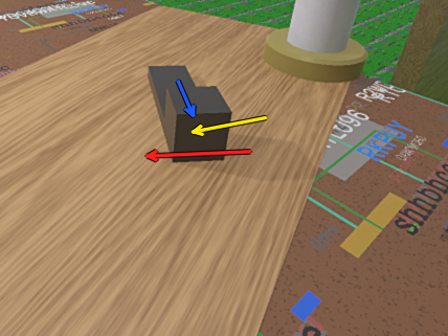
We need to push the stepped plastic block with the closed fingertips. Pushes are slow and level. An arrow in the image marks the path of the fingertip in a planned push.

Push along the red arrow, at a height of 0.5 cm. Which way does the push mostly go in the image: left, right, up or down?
left

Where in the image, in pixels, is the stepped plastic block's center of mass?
[185, 109]

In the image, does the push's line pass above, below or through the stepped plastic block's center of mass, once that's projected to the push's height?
Below it

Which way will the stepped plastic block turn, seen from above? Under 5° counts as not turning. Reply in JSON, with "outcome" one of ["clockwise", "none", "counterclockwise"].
{"outcome": "clockwise"}
